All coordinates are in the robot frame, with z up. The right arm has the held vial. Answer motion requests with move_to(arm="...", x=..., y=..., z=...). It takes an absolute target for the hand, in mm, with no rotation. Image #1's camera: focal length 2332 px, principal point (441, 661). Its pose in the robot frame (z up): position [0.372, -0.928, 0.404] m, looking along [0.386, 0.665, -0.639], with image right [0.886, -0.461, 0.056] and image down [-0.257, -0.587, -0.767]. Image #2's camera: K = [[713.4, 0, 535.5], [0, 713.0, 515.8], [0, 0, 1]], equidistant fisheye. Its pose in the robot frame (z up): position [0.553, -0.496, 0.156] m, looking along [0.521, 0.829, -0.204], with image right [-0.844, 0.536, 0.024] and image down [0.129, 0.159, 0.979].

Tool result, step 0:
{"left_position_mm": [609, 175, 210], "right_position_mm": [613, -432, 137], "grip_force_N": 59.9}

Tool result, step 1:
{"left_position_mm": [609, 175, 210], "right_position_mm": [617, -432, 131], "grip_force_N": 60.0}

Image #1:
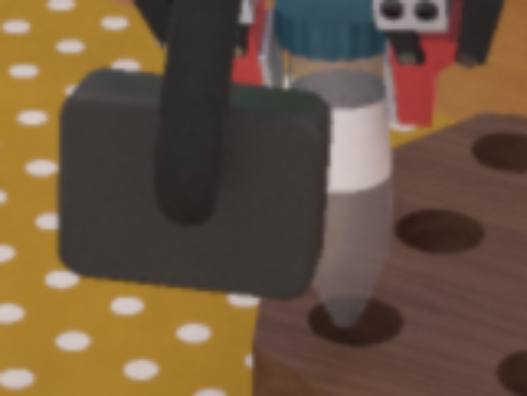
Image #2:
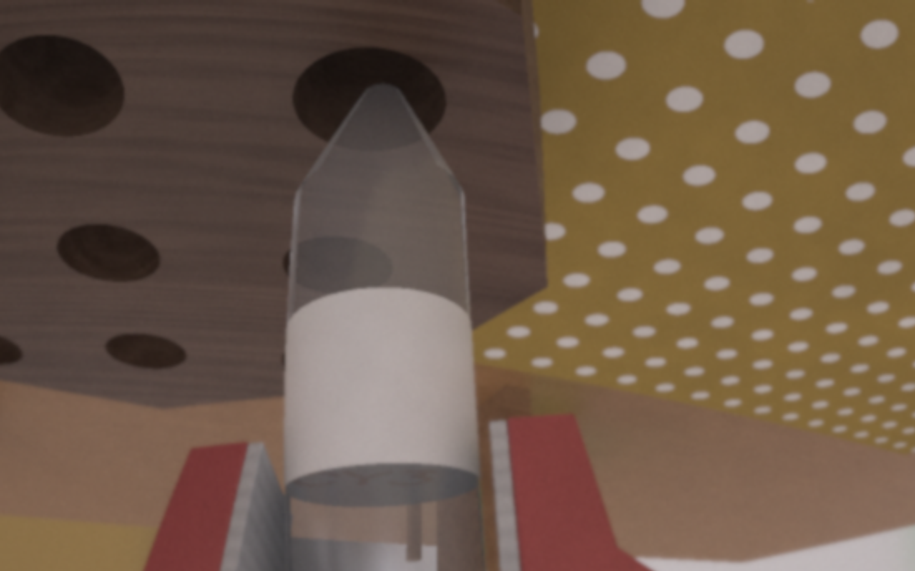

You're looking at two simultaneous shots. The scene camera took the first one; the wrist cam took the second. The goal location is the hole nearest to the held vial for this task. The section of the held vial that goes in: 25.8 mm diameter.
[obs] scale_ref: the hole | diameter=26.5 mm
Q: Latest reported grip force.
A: 60.0 N

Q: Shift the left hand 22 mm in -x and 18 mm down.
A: move_to(arm="left", x=587, y=175, z=192)

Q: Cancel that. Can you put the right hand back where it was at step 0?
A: move_to(arm="right", x=613, y=-432, z=137)
